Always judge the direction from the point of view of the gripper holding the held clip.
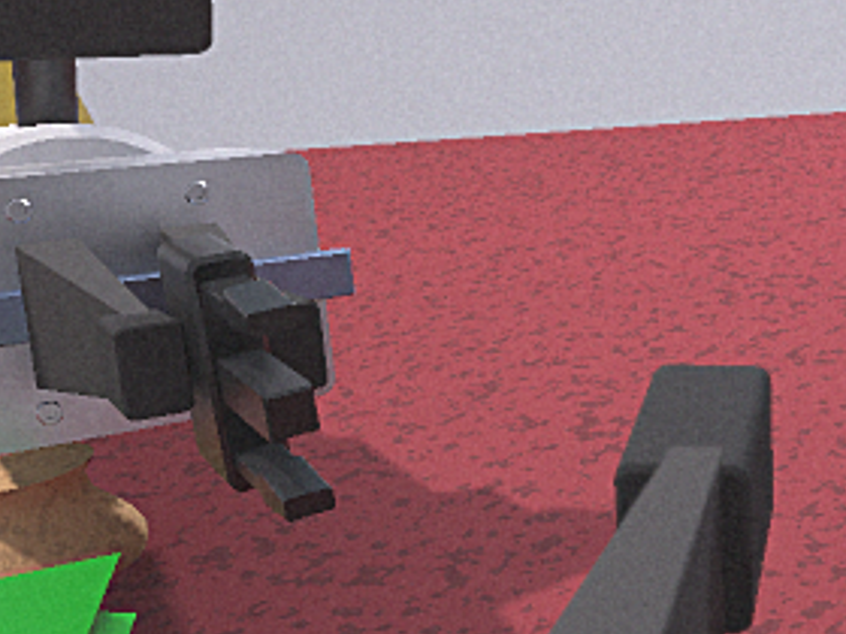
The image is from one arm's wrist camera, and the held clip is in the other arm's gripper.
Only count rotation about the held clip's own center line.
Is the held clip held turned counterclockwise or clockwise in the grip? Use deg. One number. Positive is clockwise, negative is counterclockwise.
4
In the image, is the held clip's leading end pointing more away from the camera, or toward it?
toward
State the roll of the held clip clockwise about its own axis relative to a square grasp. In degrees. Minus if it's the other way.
4
